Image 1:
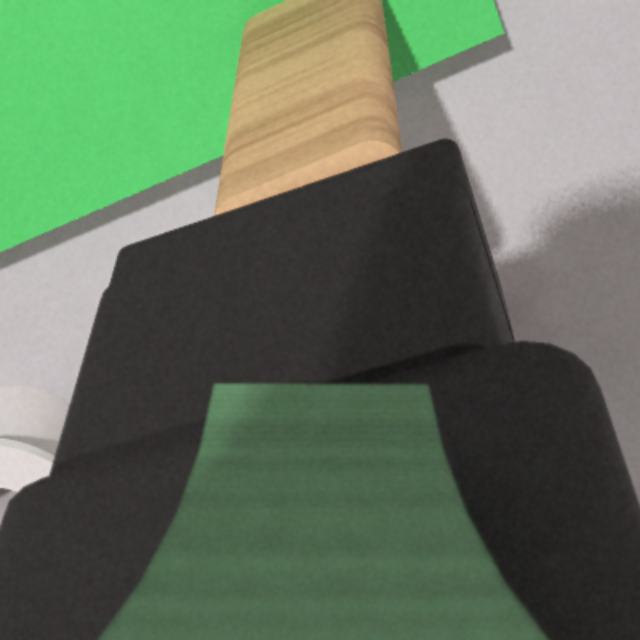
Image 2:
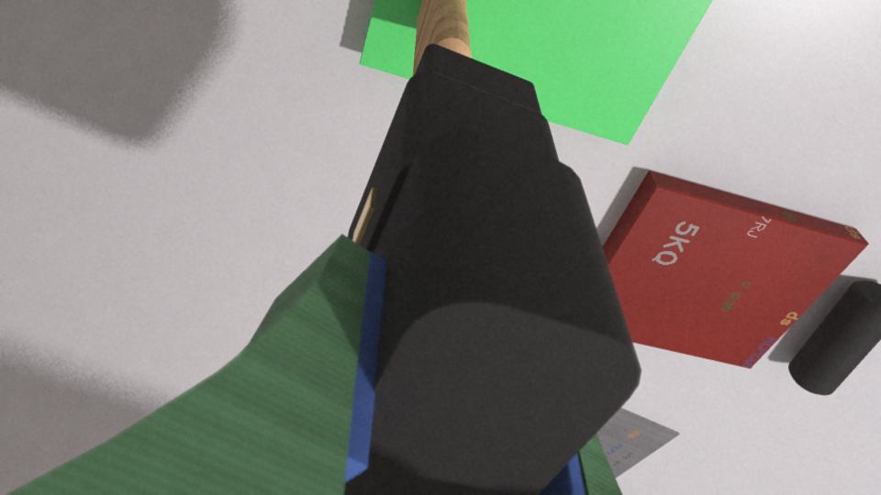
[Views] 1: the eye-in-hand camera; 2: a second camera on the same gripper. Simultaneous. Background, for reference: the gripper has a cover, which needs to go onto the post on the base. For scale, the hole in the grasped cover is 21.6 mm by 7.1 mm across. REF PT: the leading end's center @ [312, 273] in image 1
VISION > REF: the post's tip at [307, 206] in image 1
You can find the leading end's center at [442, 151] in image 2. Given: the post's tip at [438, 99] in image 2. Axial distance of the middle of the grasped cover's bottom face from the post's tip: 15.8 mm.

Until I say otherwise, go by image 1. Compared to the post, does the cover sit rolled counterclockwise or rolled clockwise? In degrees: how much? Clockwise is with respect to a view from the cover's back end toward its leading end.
4° clockwise

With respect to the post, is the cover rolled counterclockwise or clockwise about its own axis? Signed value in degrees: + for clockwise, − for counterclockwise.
4

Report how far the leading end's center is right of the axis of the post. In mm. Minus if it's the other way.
1

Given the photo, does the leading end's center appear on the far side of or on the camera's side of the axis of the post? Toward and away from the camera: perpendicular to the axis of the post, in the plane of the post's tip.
camera's side

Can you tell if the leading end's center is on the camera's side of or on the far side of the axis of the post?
camera's side

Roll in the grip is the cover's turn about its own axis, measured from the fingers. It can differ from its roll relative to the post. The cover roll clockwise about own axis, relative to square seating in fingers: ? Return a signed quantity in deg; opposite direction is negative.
-20
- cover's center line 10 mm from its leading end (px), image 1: [311, 335]
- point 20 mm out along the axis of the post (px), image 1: [305, 312]
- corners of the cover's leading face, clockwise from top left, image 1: [113, 248], [454, 132], [505, 298], [192, 392]
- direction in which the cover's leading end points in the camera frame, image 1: [0.00, -0.63, 0.78]
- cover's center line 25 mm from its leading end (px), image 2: [442, 252]
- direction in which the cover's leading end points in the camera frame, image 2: [0.00, -0.63, 0.78]
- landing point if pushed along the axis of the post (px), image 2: [442, 106]
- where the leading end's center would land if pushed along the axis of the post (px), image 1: [313, 193]

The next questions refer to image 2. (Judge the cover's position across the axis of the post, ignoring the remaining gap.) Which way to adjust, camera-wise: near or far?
Near.

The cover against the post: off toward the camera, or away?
away

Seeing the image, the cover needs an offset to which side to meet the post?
The left

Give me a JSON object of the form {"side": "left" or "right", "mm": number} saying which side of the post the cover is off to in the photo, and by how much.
{"side": "right", "mm": 1}

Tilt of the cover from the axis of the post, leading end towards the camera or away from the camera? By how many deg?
0°

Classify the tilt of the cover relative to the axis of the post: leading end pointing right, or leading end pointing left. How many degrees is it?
0°

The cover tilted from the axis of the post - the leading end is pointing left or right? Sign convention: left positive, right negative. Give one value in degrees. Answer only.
0
